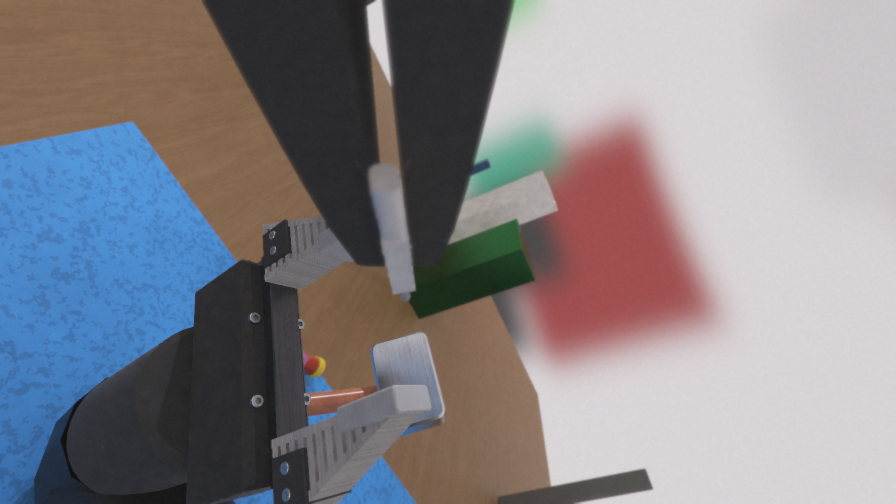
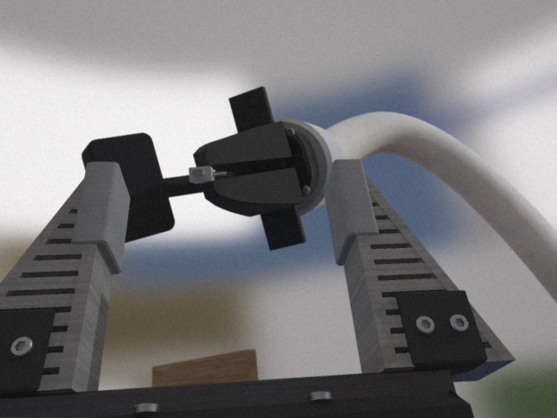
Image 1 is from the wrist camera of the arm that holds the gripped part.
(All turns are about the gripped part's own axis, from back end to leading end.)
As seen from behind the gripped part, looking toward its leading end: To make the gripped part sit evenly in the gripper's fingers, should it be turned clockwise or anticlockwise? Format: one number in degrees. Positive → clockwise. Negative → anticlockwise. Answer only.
11

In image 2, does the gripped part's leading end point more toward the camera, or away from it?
toward
